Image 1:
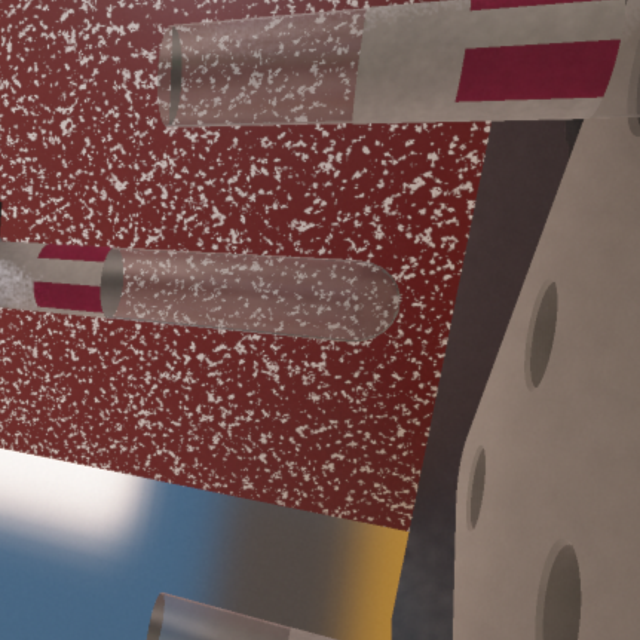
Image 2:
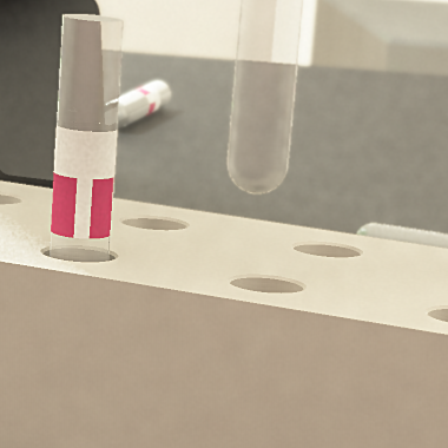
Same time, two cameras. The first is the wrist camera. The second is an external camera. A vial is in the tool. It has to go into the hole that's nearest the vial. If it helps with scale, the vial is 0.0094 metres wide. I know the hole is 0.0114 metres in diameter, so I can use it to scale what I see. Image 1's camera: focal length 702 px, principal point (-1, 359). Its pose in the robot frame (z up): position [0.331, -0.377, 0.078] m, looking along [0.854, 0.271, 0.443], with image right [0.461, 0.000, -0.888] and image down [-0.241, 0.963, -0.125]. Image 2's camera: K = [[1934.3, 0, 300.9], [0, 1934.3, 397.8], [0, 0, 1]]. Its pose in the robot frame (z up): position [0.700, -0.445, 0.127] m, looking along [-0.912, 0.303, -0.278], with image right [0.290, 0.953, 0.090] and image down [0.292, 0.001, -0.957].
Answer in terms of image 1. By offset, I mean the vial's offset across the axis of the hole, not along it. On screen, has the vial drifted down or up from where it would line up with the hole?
Up
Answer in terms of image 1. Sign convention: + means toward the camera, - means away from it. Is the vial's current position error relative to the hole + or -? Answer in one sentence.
The error is +.
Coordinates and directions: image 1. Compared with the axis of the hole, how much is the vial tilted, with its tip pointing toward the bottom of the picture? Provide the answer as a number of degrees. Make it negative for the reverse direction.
0
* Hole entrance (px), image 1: (539, 334)
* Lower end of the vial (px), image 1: (399, 304)
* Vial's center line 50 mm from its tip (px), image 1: (1, 274)
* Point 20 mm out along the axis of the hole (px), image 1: (334, 316)
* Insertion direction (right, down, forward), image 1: [0.89, 0.12, -0.44]
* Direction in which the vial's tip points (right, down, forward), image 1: [0.89, 0.12, -0.45]
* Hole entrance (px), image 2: (267, 283)
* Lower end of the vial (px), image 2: (255, 192)
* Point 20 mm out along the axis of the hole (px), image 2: (278, 154)
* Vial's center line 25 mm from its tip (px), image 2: (269, 27)
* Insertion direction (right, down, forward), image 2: [-0.09, 0.96, 0.28]
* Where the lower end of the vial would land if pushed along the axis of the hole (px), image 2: (247, 279)
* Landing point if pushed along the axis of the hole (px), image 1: (549, 316)
